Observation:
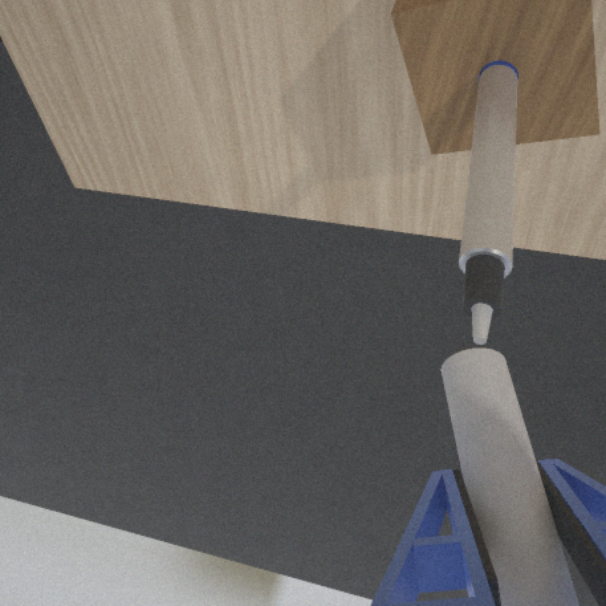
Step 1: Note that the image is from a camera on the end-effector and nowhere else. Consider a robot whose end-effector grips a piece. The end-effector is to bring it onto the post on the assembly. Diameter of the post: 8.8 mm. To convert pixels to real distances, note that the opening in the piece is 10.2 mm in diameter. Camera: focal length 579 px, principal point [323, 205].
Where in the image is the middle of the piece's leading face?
[472, 364]
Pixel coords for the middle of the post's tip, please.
[479, 340]
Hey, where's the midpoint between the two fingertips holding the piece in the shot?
[497, 482]
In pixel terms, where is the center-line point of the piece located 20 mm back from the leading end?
[497, 464]
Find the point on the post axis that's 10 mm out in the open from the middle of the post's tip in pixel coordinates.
[476, 384]
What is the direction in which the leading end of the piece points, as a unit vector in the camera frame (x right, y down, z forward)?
[-0.04, -0.68, 0.73]
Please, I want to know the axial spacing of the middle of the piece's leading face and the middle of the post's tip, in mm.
4.8
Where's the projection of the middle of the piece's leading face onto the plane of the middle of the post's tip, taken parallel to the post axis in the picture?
[474, 344]
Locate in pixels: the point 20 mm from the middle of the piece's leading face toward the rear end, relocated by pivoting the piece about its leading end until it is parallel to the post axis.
[465, 462]
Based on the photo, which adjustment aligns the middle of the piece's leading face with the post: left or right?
right
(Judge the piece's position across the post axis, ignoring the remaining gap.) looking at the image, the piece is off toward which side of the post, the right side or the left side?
the left side
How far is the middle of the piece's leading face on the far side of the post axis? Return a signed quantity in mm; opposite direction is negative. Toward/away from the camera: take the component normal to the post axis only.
1.7
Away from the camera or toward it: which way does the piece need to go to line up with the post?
toward
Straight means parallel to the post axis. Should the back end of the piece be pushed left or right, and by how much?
Left, 16°
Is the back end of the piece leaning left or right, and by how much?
Right, 16°
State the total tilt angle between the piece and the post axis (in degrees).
16
